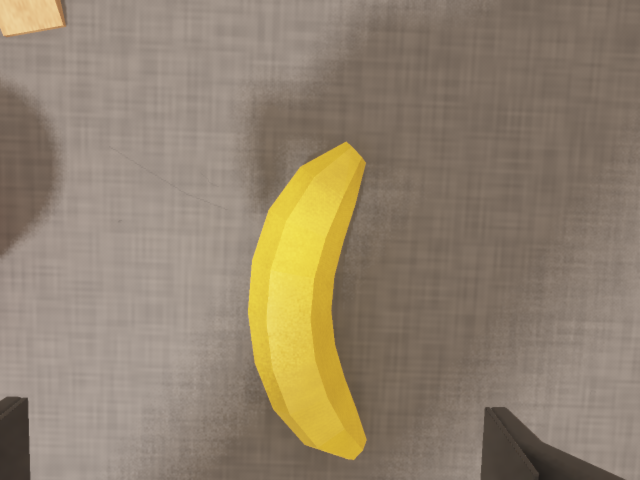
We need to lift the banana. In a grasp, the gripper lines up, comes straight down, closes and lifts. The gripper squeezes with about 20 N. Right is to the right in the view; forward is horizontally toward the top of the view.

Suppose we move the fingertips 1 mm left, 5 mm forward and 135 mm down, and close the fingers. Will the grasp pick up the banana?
Yes

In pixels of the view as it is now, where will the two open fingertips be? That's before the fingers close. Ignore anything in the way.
[165, 295] and [395, 300]
